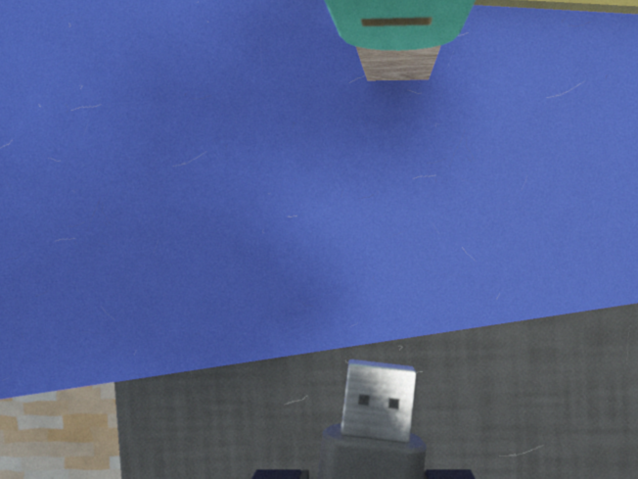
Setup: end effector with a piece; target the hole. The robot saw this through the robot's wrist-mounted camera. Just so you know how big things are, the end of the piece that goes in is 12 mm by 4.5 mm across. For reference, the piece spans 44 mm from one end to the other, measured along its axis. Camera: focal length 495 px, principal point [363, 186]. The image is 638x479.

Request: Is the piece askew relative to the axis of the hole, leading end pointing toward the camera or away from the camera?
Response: Away
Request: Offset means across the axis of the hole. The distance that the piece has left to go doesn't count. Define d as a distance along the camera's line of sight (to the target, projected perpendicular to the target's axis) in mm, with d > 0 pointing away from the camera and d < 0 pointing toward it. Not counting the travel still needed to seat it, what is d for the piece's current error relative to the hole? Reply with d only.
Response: -1.0
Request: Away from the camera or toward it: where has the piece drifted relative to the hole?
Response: Toward it
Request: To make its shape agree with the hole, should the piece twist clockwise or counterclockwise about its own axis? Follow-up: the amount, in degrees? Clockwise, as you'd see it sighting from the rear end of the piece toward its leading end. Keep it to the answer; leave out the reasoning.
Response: Counterclockwise, 4°
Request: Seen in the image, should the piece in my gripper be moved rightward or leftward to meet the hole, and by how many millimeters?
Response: Rightward, 2.6 mm
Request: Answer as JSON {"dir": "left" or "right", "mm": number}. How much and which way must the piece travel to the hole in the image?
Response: {"dir": "right", "mm": 2.6}
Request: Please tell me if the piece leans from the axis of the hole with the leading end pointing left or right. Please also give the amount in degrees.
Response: Right, 6°
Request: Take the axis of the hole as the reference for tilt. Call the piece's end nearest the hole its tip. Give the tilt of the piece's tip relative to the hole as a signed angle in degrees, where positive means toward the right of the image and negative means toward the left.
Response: +6°
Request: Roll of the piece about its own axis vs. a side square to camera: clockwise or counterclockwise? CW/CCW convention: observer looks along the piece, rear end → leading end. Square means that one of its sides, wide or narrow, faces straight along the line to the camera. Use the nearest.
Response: Clockwise
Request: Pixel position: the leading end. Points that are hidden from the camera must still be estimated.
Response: [382, 365]
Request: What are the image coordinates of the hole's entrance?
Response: [396, 21]
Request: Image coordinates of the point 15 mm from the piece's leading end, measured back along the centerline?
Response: [372, 453]
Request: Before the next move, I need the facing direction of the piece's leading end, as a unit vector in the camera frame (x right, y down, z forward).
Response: [0.11, -0.98, 0.15]
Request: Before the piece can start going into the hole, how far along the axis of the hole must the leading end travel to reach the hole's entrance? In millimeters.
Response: 61.4 mm
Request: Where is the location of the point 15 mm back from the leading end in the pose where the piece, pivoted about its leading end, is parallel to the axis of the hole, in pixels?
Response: [382, 446]
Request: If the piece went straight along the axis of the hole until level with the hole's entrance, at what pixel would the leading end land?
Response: [381, 20]
